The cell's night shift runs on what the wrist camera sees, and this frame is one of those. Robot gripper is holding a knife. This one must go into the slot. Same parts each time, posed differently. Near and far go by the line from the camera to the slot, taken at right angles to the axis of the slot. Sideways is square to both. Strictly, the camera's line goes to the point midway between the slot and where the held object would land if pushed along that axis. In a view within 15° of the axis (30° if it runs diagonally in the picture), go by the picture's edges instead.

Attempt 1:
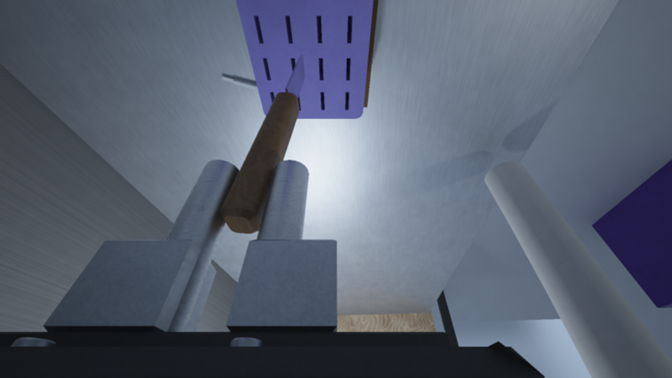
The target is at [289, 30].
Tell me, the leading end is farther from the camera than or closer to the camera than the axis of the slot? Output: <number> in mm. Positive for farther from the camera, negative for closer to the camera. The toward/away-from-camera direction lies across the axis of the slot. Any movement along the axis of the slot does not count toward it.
1.8
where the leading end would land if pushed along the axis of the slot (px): [308, 41]
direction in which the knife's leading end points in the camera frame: [0.08, -0.75, 0.66]

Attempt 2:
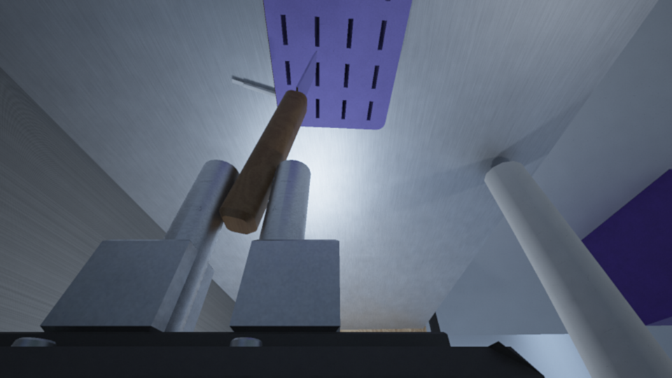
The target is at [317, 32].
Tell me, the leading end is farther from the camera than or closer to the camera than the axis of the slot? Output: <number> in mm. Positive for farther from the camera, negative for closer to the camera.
10.1
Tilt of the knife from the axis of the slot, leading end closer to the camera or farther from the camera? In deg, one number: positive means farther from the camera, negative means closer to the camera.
-5
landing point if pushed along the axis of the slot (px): [317, 48]
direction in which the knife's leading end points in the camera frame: [0.16, -0.76, 0.63]
